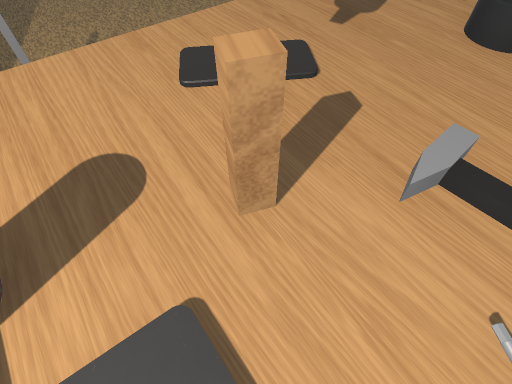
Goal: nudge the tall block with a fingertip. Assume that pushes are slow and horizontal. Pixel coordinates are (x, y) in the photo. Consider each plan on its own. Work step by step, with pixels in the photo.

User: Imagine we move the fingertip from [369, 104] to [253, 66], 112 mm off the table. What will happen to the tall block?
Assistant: Center of mass: [251, 141]
The push is 112 mm up, and the edge of the base is 18 mm past the center of mass.
Tipping takes table friction over about 0.2, and most tables have more.
Answer: It starts to tip over.

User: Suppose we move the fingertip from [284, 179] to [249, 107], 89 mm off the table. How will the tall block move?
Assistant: Center of mass: [251, 141]
The push is 89 mm up, and the edge of the base is 12 mm past the center of mass.
Tipping takes table friction over about 0.1, and most tables have more.
Answer: It starts to tip over.
